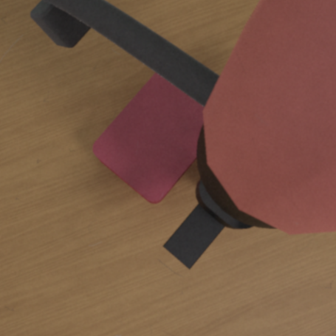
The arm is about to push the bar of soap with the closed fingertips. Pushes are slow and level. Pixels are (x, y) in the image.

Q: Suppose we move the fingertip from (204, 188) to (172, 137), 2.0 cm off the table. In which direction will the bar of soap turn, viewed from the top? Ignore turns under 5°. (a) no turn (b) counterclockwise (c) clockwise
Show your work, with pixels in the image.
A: In the image, it goes mostly up.
The center of mass is at (164, 130).
The push's line passes through the center of mass.
Pushing up, through the center of mass, slides it with almost no turn.
Answer: a
